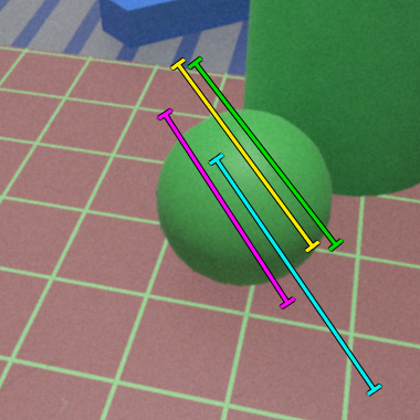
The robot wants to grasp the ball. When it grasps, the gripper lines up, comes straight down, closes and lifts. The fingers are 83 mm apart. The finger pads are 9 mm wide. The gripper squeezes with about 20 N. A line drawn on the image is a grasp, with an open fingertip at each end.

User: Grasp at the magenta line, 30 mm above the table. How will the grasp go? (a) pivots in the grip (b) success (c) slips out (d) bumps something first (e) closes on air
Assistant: b
